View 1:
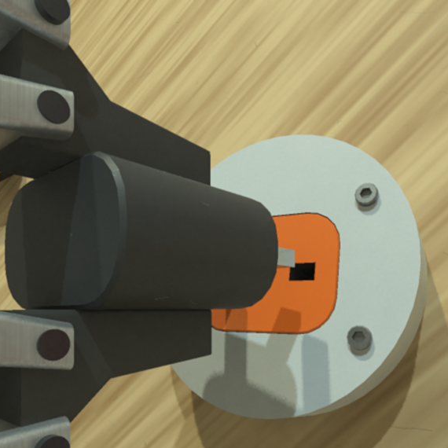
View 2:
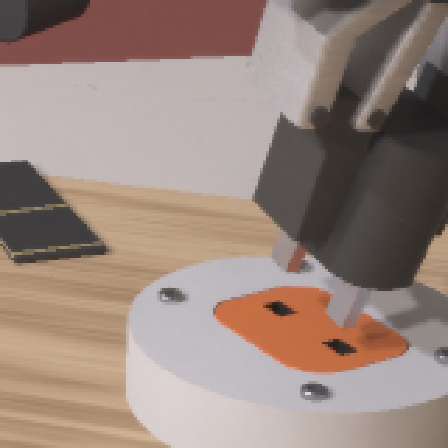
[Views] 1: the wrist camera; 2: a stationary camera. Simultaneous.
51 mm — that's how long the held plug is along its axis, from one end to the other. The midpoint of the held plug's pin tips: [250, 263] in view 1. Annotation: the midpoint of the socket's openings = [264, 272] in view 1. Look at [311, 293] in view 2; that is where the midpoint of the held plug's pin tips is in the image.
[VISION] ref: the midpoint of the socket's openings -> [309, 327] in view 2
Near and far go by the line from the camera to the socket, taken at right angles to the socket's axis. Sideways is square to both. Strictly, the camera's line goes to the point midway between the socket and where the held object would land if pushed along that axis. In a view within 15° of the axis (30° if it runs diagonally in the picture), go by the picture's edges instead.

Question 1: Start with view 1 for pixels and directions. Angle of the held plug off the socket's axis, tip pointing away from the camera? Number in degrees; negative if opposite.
-6

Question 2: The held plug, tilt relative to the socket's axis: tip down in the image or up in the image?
up
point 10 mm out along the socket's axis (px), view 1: [248, 262]
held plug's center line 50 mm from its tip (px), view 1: [56, 239]
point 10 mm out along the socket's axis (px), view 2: [311, 288]
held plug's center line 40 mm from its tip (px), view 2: [374, 147]
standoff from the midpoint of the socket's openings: 8.9 mm
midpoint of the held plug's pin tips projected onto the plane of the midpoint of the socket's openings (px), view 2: [308, 327]
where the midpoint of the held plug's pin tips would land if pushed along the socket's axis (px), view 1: [265, 272]

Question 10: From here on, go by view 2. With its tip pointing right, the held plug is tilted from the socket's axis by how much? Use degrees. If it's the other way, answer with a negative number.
-17
